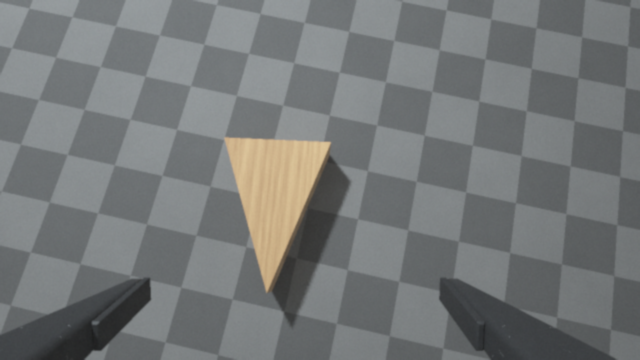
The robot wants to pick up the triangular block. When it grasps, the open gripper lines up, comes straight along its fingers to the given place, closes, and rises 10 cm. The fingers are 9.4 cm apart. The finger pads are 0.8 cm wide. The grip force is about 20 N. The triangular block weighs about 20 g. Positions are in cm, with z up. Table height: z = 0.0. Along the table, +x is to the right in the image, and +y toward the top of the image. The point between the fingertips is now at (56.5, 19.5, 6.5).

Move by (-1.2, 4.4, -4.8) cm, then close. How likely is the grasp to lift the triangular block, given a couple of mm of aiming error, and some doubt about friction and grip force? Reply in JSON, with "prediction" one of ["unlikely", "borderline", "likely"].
{"prediction": "borderline"}

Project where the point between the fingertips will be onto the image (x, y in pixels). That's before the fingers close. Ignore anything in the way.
(275, 187)

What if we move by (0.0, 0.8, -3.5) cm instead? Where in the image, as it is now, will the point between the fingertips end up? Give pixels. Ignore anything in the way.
(299, 267)

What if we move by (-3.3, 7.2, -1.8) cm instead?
(219, 103)
